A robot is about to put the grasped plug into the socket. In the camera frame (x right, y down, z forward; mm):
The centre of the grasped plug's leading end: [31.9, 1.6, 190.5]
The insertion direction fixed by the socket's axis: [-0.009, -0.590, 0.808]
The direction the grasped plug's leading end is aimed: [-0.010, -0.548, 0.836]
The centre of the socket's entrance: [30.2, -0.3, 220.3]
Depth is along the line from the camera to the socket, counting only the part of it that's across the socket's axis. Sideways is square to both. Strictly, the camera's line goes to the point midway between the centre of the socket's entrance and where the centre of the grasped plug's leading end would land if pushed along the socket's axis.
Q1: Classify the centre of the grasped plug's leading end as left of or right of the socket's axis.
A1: right
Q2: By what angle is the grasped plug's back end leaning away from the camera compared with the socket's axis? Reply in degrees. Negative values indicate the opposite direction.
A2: -3
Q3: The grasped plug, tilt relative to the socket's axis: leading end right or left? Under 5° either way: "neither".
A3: neither
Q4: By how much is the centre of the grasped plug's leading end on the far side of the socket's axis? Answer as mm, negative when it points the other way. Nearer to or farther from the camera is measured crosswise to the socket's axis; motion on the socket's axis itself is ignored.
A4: -15.2
